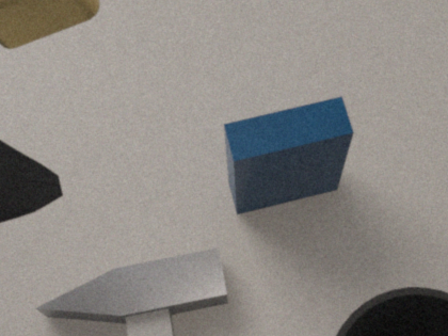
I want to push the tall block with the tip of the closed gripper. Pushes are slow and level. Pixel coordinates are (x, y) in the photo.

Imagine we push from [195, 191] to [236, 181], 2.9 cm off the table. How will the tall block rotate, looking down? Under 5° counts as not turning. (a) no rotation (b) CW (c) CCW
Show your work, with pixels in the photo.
In the photo, it goes mostly right.
The center of mass is at [285, 159]. Projected to the push's height, it's at [284, 169].
The push's line passes through the center of mass.
Pushing right, through the center of mass, slides it with almost no turn.
Answer: a
